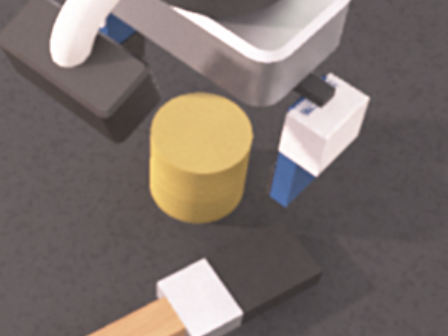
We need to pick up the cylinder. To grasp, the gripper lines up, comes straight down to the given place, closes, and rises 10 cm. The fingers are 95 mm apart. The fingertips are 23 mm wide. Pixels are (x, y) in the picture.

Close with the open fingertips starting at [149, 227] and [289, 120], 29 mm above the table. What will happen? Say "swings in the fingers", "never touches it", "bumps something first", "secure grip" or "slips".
secure grip
